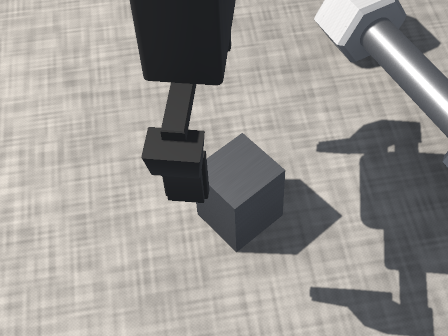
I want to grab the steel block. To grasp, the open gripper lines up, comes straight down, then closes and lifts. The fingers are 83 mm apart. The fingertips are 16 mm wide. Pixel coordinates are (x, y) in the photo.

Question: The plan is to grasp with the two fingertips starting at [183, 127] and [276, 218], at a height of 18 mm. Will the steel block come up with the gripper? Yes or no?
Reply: Yes
